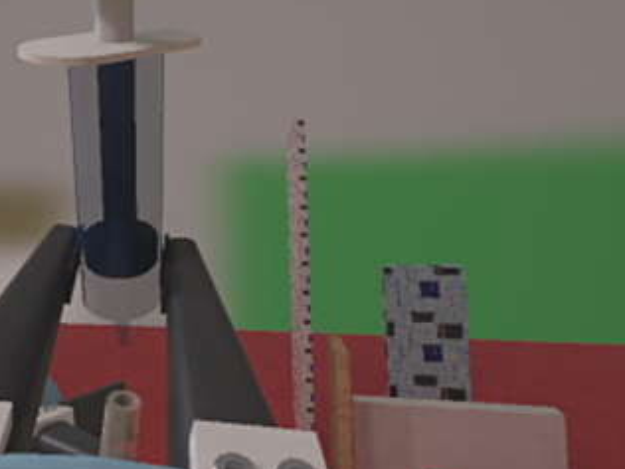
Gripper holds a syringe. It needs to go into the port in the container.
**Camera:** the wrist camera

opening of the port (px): [124, 400]
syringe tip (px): [123, 342]
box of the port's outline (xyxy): [113, 394, 135, 406]
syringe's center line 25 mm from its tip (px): [121, 260]
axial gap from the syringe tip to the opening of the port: 16.1 mm
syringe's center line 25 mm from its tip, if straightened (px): [134, 249]
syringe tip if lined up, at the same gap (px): [131, 342]
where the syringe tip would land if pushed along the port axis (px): [116, 399]
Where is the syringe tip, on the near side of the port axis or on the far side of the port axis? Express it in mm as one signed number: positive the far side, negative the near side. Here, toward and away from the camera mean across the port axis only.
-0.1
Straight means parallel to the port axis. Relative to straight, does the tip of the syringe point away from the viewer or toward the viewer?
away
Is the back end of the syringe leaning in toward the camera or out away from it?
toward
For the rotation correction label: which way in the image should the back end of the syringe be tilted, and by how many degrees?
Right, 7°
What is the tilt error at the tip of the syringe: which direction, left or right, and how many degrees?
Right, 7°
